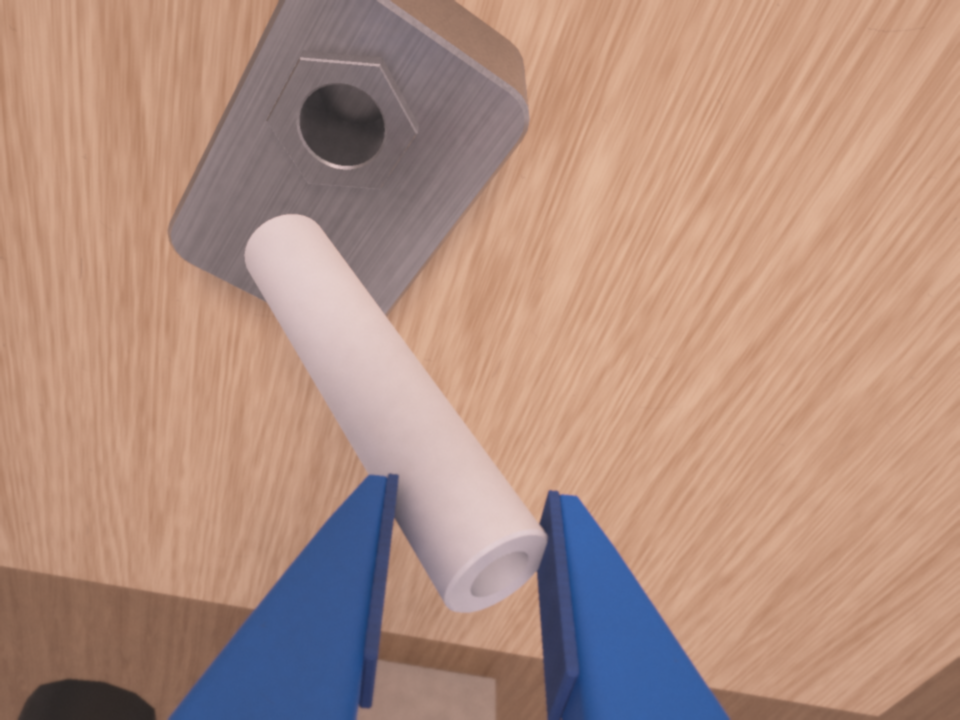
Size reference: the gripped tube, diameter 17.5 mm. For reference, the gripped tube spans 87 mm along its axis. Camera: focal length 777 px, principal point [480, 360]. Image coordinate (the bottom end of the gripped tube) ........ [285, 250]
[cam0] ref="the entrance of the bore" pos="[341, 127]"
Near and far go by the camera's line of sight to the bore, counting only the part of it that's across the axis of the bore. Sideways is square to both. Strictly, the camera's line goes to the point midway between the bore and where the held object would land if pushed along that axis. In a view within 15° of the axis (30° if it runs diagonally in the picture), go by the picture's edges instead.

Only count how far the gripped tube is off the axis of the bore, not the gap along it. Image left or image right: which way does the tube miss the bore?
Image left
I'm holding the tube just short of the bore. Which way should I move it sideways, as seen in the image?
Right.
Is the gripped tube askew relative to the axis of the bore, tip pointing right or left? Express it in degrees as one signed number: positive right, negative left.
-30.0
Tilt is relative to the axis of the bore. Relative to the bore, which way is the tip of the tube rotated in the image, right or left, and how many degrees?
Left, 30.0 degrees
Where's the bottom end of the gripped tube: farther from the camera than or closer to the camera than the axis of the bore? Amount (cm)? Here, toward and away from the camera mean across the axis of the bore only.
Farther, 1.06 cm
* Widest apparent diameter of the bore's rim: 89 px
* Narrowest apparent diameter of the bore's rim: 78 px
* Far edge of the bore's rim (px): [328, 163]
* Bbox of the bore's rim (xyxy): [299, 85, 384, 167]
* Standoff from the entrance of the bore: 4.29 cm
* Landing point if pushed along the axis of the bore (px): [319, 160]
